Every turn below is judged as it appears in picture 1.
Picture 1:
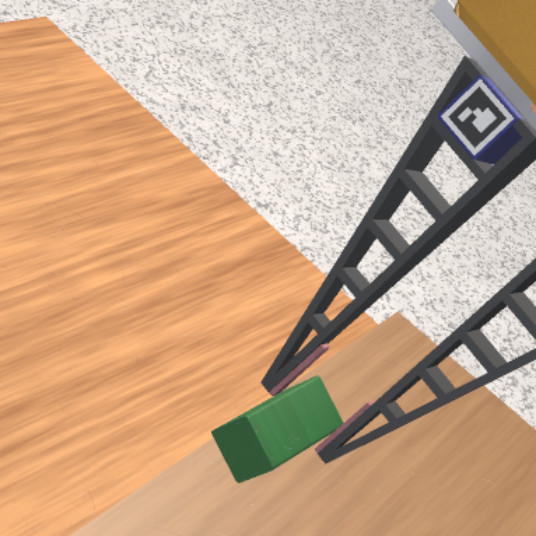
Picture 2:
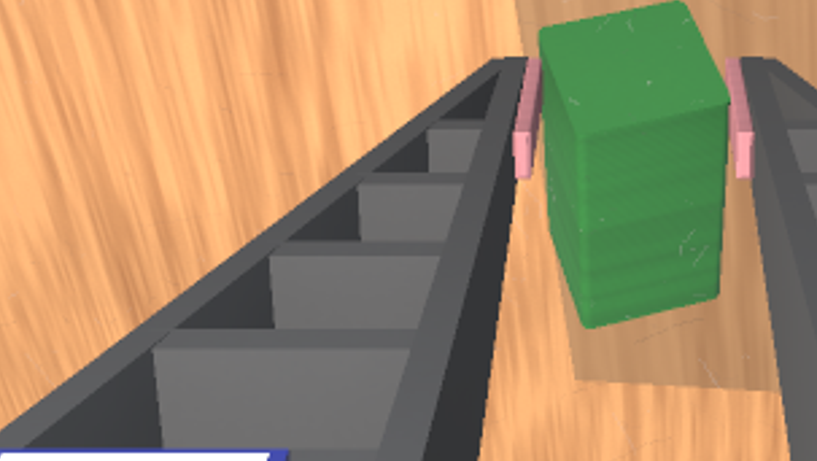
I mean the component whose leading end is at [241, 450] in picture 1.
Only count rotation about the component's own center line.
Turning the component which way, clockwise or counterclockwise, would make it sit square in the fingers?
counterclockwise
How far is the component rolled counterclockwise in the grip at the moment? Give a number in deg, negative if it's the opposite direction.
-17
